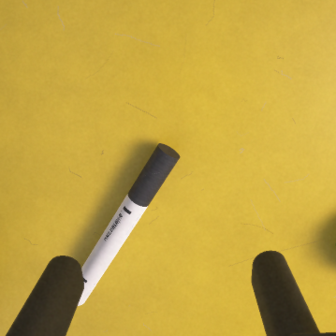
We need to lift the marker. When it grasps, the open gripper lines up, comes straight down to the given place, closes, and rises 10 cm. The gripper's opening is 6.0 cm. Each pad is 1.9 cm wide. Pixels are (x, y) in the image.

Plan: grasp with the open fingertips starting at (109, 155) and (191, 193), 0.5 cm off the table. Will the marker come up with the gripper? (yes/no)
yes
